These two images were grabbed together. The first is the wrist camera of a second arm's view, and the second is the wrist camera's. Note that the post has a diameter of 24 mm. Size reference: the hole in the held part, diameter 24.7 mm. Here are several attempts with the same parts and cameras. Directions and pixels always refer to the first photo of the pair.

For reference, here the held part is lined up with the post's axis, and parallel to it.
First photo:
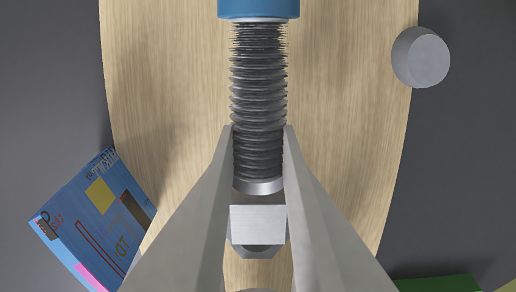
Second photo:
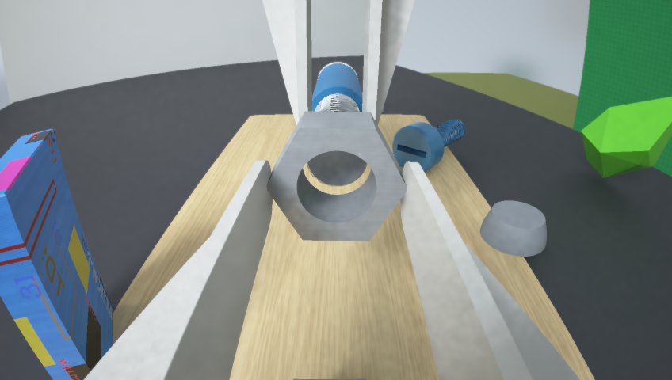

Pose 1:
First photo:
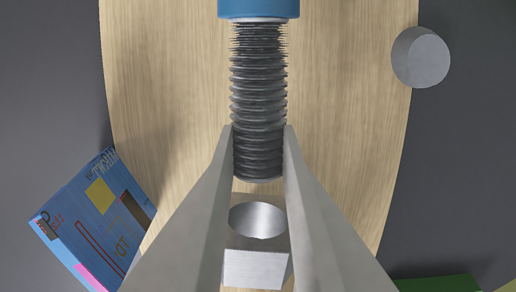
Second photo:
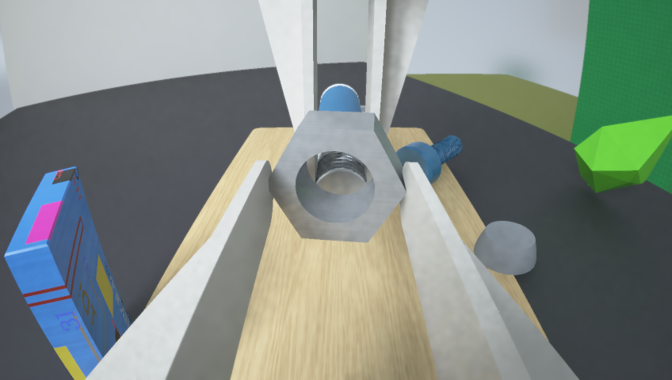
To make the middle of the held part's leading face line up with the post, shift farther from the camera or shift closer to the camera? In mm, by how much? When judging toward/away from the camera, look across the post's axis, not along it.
Farther, 18.7 mm

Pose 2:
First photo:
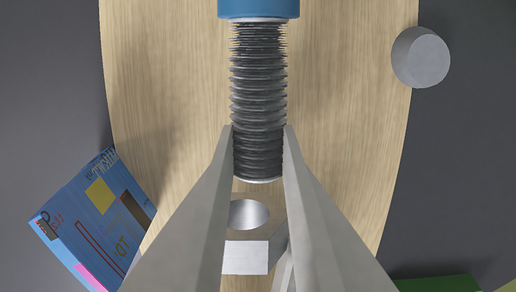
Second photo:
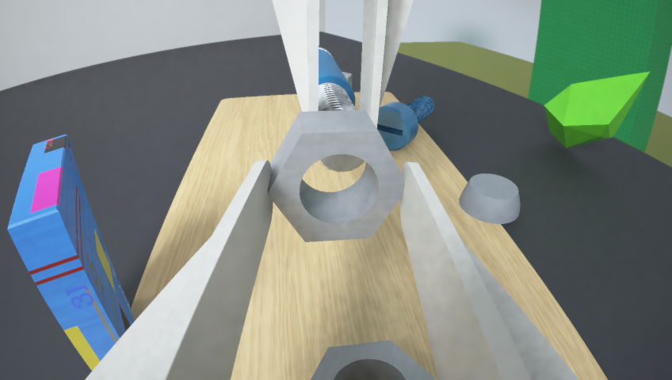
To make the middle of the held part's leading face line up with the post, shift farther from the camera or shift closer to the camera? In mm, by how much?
Farther, 3.2 mm
